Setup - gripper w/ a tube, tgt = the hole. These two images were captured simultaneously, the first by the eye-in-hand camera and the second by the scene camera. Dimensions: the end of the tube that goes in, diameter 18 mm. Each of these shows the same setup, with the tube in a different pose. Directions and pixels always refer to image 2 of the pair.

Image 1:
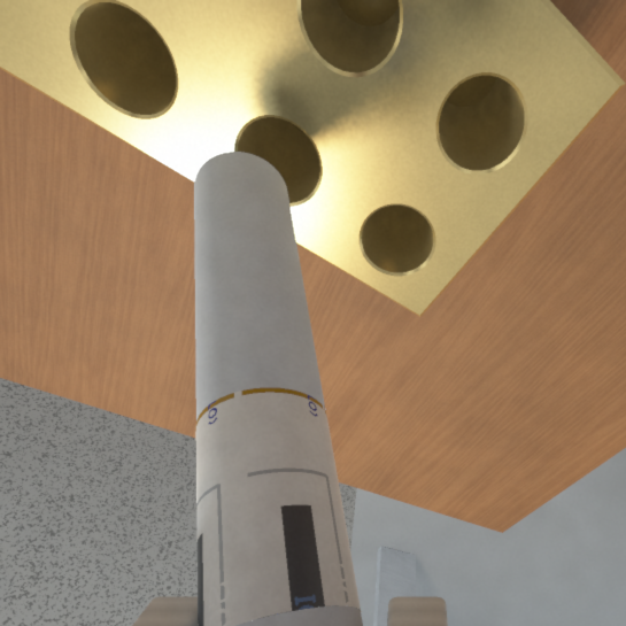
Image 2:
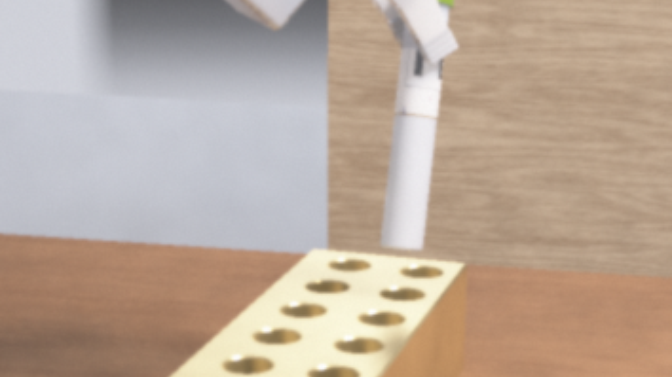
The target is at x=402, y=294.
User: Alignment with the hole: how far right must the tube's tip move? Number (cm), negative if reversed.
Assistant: 0.11

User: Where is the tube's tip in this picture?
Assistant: x=401, y=249

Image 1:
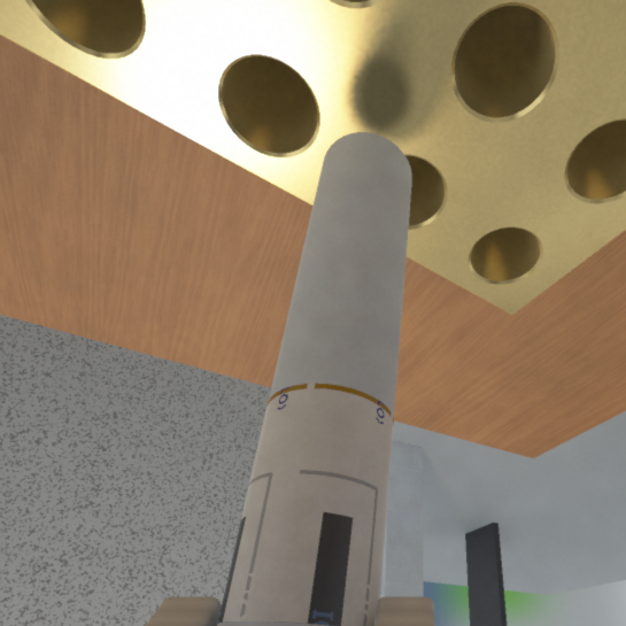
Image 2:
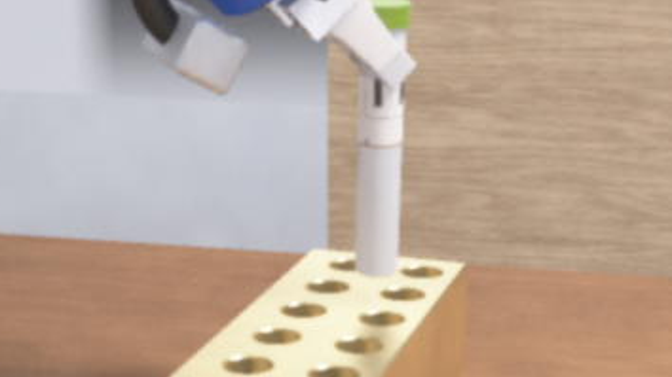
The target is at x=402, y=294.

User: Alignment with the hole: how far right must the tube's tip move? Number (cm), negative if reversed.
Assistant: 1.15

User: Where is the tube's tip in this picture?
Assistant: x=376, y=271

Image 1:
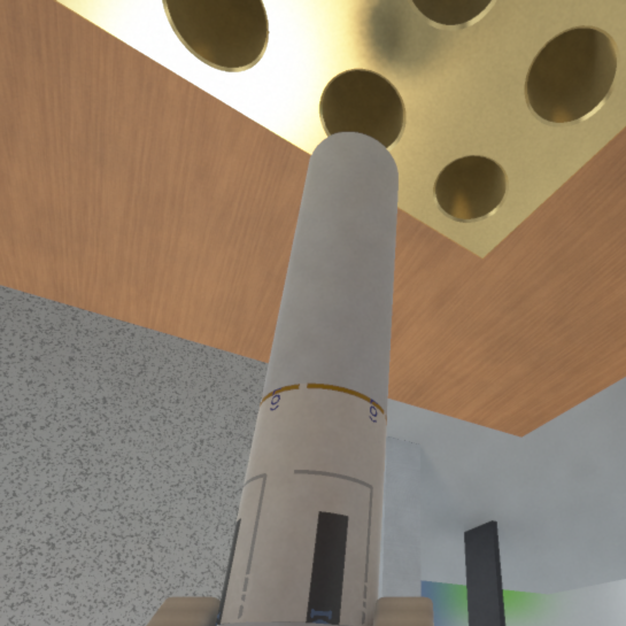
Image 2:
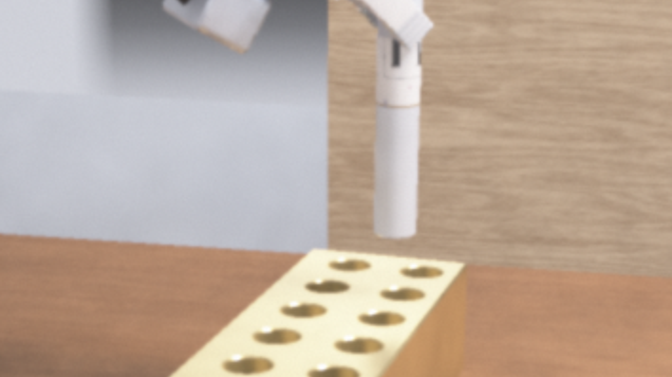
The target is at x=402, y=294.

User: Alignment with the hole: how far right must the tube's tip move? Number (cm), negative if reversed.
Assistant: 0.39

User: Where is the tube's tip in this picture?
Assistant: x=394, y=233

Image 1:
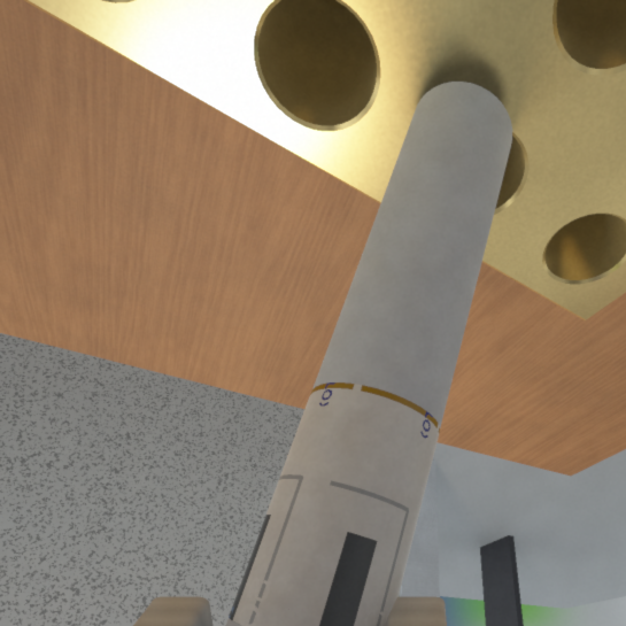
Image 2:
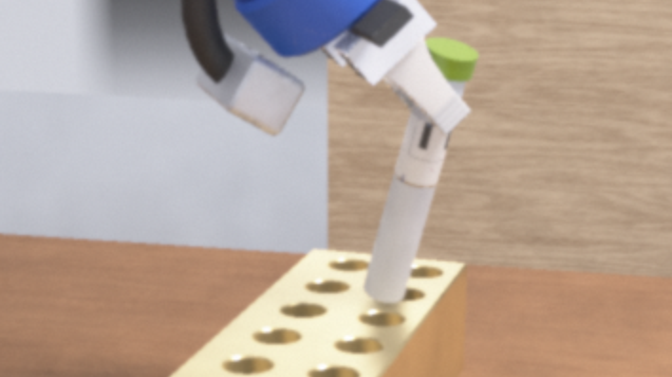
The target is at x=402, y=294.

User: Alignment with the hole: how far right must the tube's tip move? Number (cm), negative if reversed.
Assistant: 0.86

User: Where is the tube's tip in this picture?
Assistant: x=382, y=293

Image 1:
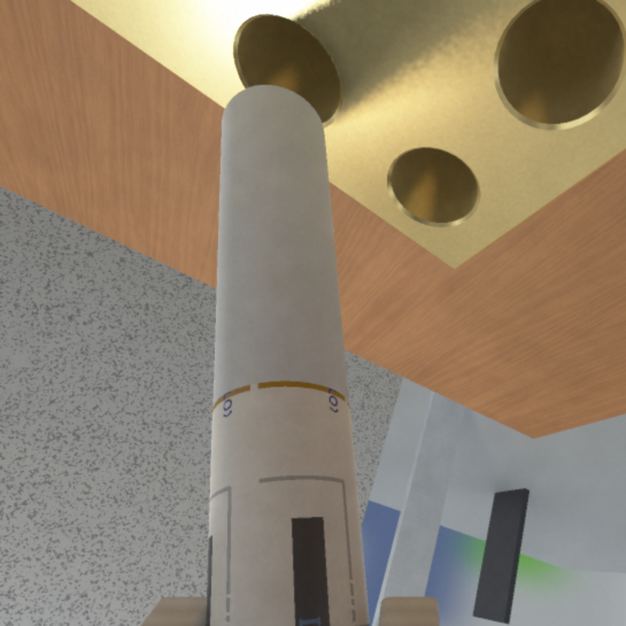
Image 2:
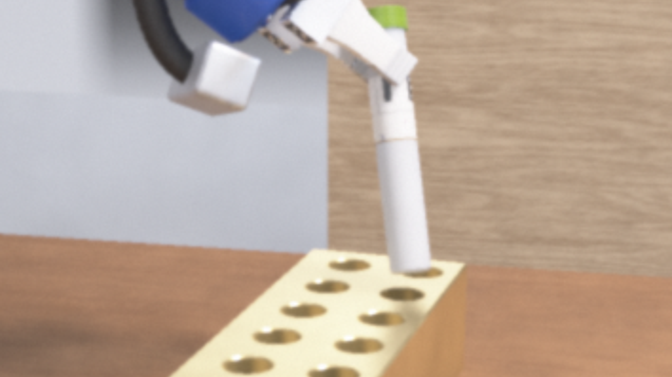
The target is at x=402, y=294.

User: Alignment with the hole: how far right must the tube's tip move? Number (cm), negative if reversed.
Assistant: -0.33

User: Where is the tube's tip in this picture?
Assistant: x=410, y=272

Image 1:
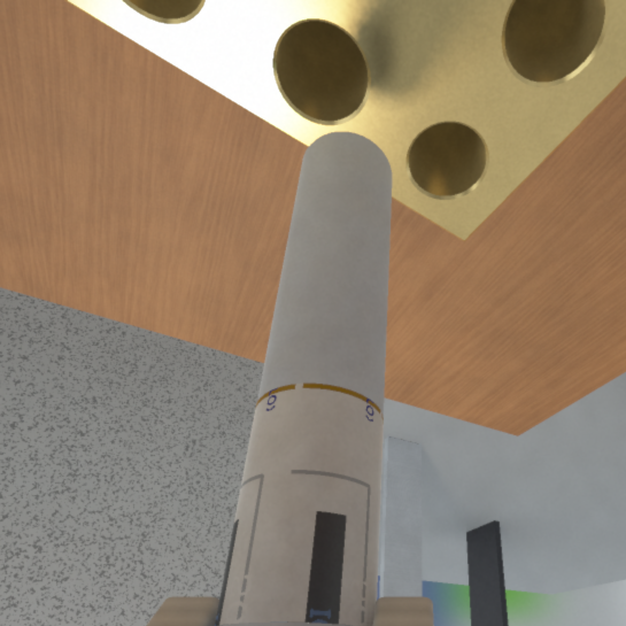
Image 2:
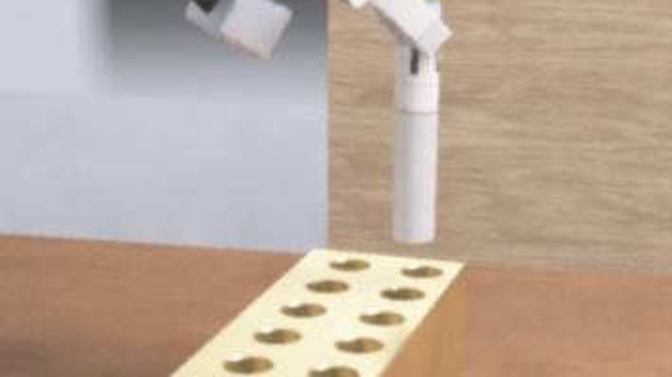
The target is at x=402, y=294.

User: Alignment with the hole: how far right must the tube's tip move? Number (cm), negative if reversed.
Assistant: -0.41

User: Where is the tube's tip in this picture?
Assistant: x=413, y=238
